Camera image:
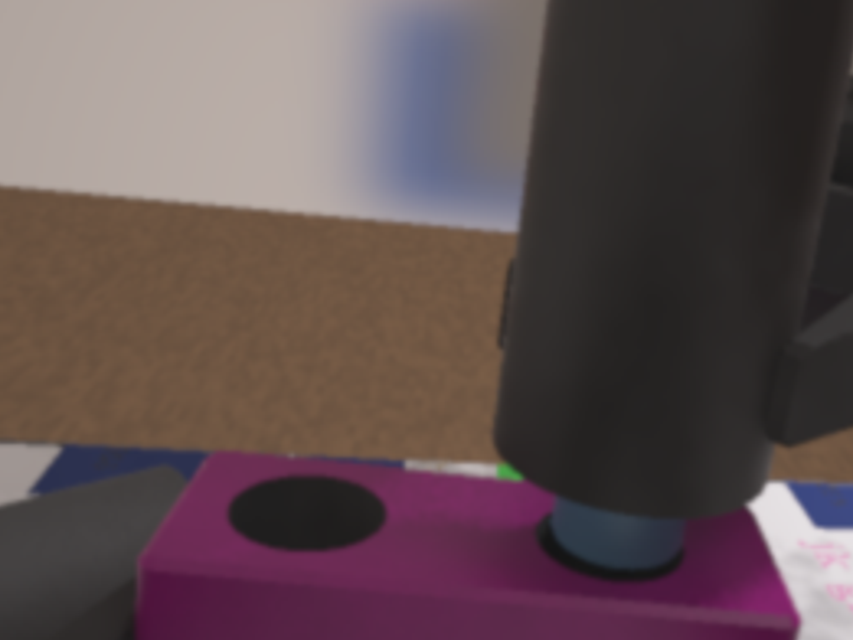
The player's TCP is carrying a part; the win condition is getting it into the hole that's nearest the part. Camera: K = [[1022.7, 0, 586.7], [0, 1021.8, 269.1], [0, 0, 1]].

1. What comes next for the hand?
It's lined up and straight, so slide it straight in.
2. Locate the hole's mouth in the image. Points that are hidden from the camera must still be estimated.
(609, 540)
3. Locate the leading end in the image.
(616, 534)
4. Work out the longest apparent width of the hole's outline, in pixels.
151 px
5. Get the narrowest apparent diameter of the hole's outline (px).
76 px
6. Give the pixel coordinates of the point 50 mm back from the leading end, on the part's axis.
(699, 28)
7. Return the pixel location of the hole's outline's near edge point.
(602, 580)
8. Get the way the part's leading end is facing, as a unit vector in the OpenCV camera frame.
[-0.14, 0.96, 0.25]
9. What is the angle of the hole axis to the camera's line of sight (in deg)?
61 deg
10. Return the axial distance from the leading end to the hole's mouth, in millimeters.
0.7 mm
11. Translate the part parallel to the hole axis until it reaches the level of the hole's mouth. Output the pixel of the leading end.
(614, 540)
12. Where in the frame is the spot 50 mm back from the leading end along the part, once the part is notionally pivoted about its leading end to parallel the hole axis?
(700, 28)
